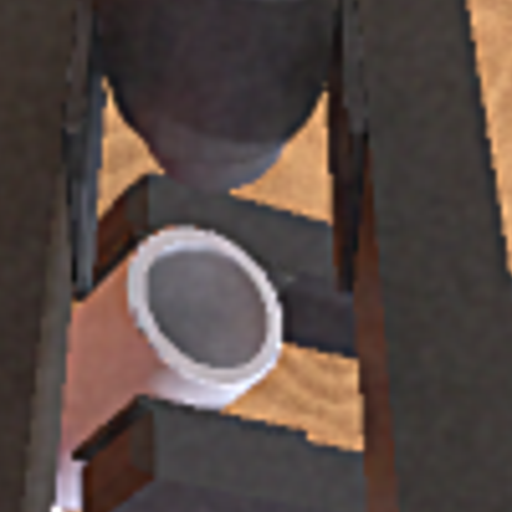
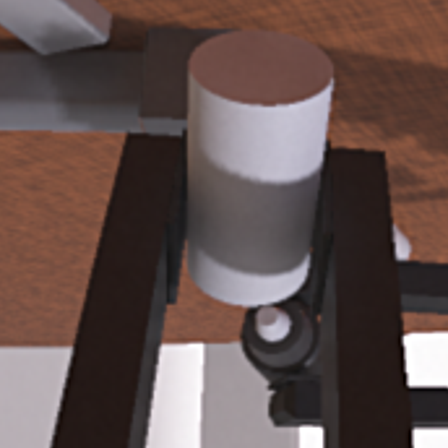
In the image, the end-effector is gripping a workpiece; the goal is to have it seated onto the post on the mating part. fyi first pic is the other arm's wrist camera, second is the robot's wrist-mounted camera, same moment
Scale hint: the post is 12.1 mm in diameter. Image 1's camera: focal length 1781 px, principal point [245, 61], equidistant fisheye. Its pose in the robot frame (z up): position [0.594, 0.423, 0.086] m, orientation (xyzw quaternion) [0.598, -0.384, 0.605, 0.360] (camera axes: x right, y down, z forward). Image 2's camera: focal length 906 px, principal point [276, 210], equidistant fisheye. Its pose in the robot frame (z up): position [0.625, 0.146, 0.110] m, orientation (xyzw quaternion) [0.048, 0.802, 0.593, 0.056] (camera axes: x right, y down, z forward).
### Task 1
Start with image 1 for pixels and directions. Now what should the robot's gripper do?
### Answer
Swing the workpiece's rear end 29.6° right and 12.5° to the far side, pivoting on its leading end. Move the workpiece 0.001 m right and 0.002 m to the far side. Then guide it straight on.
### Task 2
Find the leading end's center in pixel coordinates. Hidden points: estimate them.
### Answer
[207, 304]
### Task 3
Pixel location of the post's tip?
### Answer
[215, 159]
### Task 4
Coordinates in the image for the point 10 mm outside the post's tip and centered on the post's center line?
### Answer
[214, 206]
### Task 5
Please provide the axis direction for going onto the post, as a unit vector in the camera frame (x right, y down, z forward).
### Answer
[0.02, -0.45, -0.89]
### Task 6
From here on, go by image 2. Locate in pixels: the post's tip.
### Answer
[267, 315]
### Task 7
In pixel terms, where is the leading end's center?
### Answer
[247, 262]
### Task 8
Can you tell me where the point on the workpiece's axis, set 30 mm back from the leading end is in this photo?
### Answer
[260, 78]
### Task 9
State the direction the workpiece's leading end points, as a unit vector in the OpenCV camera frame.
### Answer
[-0.07, 0.76, 0.65]
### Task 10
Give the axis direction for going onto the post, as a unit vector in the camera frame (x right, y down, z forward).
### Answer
[0.14, 0.33, 0.93]
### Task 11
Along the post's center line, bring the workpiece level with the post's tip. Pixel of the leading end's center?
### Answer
[277, 312]
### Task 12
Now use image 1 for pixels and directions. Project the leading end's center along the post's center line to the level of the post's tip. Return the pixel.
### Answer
[208, 179]
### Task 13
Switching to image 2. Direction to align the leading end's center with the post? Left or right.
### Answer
Left
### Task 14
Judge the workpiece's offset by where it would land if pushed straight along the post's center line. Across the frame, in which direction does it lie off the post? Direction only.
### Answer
right
